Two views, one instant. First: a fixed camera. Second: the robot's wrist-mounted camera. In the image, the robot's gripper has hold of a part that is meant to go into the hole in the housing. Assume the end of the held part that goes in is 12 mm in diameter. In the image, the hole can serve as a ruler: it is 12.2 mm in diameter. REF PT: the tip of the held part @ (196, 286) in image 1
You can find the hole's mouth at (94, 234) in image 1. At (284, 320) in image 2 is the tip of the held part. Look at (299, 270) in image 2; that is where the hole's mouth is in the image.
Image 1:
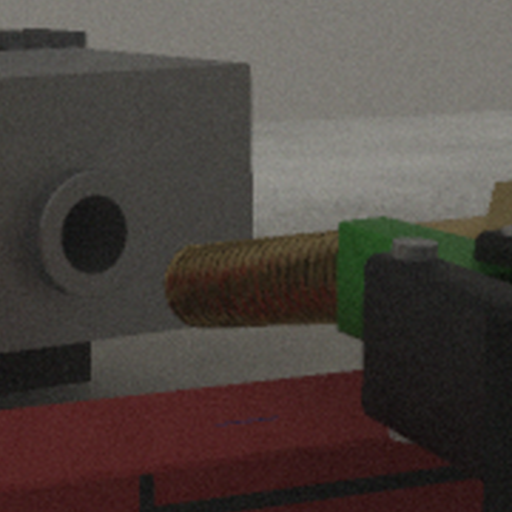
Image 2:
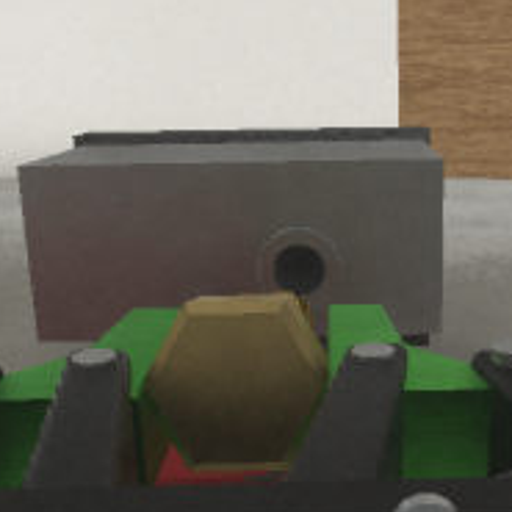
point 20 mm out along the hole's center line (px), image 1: (170, 252)
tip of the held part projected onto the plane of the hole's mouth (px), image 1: (85, 258)
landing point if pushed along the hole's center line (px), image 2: (291, 285)
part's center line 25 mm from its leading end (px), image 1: (307, 278)
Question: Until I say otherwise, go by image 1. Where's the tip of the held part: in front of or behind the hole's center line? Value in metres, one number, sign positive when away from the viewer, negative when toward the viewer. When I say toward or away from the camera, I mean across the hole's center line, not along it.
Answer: -0.001
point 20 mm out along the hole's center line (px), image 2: (295, 292)
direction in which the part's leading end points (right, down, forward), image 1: [-0.45, 0.21, 0.87]
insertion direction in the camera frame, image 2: [-0.02, -0.27, 0.96]
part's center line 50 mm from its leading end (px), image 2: (261, 353)
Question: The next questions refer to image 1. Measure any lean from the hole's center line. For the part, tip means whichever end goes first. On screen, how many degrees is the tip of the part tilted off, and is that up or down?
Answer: 11°, down
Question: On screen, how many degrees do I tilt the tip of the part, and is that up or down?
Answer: 11°, up
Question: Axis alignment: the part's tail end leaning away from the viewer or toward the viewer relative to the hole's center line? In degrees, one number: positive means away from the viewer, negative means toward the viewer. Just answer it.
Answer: -3
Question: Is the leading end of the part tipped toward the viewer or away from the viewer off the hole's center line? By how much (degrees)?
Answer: away, 3°
